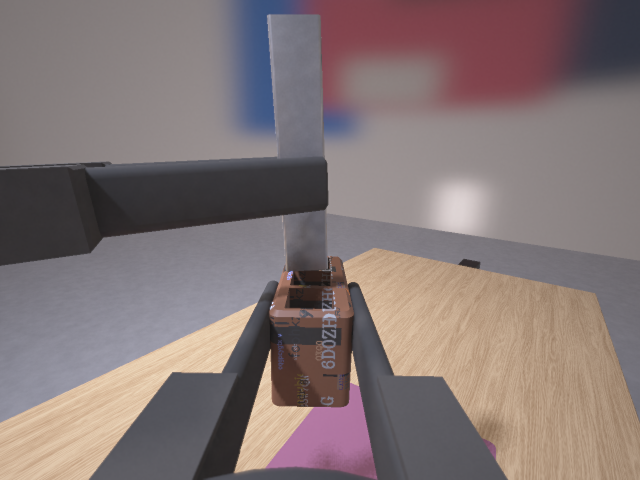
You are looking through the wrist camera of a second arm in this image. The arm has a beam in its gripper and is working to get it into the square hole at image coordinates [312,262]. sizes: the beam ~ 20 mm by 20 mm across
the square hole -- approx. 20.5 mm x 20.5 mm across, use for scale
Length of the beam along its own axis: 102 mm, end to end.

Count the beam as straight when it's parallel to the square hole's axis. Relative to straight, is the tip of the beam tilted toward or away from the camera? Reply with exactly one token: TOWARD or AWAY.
AWAY
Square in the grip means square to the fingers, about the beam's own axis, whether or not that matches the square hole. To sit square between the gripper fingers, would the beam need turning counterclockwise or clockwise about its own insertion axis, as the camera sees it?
Counterclockwise
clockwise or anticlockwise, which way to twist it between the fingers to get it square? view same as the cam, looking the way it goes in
anticlockwise
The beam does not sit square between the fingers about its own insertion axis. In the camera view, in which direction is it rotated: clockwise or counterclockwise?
Clockwise
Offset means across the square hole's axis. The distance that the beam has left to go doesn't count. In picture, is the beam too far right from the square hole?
No
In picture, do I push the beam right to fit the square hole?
Yes
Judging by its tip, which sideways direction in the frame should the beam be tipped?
Left
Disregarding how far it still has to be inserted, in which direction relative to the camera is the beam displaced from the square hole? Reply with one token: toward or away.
toward
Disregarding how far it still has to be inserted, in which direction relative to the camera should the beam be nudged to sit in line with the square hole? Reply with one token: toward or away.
away
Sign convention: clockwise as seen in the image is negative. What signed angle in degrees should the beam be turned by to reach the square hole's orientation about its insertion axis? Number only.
-5.8
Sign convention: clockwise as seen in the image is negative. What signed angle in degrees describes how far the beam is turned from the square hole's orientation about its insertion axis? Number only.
5.8
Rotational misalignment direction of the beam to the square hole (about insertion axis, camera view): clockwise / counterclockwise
counterclockwise
